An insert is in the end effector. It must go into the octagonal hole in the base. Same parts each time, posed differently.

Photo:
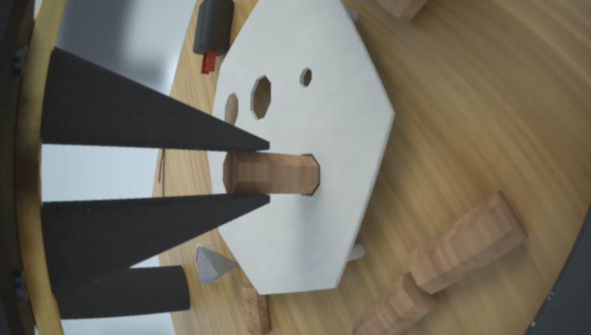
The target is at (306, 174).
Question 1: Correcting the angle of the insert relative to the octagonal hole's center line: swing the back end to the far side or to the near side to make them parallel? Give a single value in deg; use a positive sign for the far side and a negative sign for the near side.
-1

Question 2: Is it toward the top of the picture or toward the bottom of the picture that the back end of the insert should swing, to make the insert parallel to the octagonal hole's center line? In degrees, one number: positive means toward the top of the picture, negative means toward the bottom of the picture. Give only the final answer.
-2

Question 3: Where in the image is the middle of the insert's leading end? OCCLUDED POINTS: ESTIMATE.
(306, 174)

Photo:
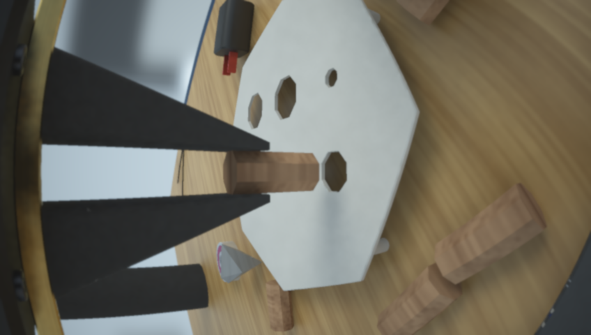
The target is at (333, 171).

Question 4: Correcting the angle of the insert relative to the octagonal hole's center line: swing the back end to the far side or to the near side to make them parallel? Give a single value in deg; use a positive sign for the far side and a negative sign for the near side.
0

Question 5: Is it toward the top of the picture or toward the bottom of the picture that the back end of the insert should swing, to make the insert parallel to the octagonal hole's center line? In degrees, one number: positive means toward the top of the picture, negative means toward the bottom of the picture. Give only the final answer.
0

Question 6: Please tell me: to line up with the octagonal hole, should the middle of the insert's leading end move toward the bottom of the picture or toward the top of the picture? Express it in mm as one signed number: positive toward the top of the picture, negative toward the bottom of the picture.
0.0

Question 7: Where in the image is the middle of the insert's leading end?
(308, 172)

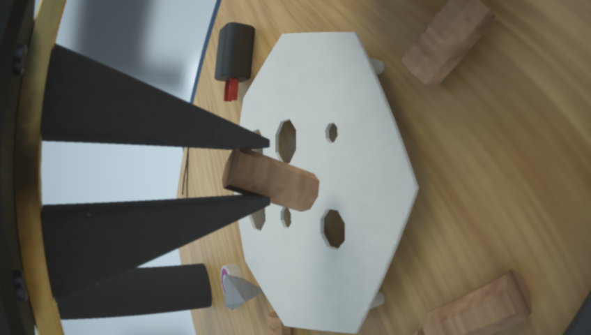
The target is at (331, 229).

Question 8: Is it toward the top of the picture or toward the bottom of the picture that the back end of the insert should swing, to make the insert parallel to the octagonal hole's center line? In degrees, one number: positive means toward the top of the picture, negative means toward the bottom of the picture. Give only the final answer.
-18

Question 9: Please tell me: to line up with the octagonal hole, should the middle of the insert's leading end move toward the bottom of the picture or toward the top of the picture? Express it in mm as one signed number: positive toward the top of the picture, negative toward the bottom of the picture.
-13.4

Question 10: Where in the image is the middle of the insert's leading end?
(307, 192)

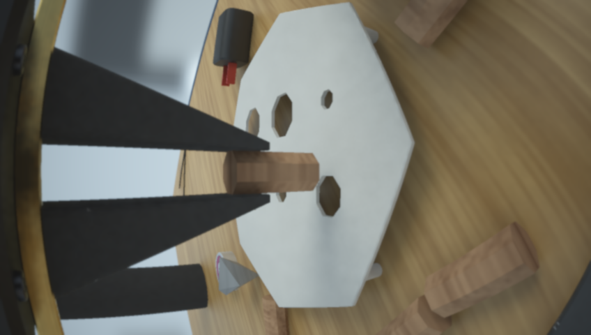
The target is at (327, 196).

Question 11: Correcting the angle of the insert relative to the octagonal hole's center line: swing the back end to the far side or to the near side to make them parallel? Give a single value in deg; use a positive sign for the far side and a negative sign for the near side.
1

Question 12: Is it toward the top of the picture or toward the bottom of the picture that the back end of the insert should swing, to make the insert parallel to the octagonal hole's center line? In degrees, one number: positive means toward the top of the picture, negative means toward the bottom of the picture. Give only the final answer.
1

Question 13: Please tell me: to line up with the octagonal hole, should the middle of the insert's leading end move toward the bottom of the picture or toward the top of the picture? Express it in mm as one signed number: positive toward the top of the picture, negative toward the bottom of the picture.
-8.5

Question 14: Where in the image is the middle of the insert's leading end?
(308, 172)

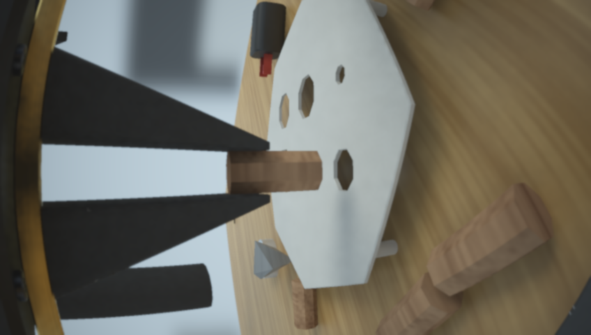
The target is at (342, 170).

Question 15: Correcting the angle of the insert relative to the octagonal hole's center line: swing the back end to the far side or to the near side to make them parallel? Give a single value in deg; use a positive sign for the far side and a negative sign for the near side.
0

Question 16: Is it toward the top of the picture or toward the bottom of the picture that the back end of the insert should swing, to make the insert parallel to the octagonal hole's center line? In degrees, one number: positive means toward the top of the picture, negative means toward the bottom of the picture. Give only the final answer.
1

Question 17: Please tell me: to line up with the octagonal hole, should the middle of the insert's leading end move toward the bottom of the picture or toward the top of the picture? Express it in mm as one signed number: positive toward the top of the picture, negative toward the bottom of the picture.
0.0

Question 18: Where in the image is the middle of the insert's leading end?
(314, 170)

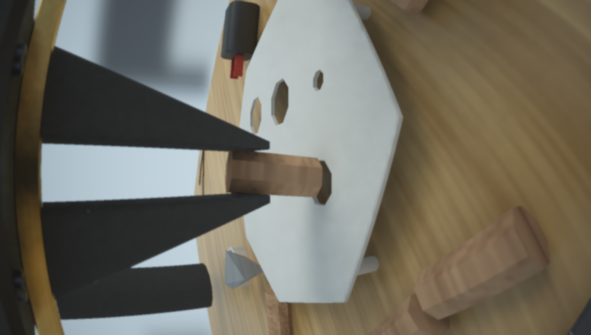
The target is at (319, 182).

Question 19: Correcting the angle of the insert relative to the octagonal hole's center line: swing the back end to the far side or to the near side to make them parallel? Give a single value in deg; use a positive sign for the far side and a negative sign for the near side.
-4

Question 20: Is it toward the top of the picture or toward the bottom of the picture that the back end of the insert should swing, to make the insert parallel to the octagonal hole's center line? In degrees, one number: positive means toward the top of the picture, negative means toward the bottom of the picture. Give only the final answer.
-5

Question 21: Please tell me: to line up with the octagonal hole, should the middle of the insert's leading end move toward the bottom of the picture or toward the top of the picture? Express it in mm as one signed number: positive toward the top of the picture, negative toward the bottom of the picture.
-1.6

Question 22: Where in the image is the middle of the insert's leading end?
(313, 177)

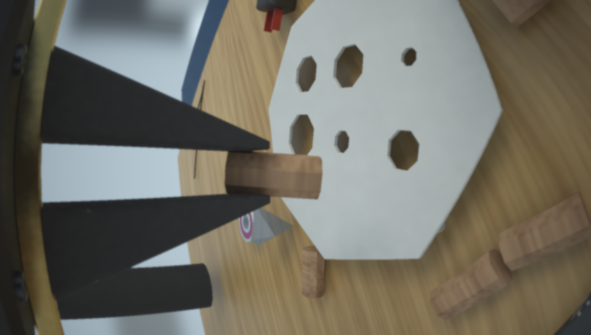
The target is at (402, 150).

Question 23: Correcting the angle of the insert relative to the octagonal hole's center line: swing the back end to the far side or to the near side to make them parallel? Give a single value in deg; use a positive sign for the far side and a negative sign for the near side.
-28

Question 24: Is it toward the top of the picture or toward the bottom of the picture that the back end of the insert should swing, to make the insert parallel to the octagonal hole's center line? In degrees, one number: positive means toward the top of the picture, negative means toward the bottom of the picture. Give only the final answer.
-3

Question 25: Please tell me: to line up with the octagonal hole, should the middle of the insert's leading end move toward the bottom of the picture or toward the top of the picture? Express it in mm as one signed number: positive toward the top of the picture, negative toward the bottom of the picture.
9.5

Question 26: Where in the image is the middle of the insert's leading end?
(318, 177)

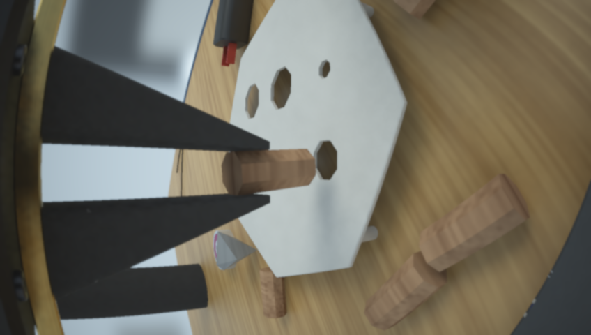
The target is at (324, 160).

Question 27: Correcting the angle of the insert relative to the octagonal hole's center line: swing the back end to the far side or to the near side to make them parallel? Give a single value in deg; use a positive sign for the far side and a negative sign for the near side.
9

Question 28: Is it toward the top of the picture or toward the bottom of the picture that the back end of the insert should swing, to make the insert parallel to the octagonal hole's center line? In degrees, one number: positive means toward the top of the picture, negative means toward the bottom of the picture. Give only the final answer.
4

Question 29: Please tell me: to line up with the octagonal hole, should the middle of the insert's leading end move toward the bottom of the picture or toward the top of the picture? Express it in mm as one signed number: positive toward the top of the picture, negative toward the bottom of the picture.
2.5

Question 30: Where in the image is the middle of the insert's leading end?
(303, 167)
